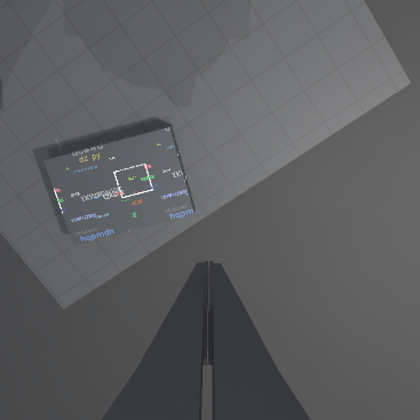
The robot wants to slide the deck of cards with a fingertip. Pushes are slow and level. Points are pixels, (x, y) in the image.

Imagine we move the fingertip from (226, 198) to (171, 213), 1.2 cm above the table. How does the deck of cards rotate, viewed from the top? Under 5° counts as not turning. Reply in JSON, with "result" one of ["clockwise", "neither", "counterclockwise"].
{"result": "clockwise"}
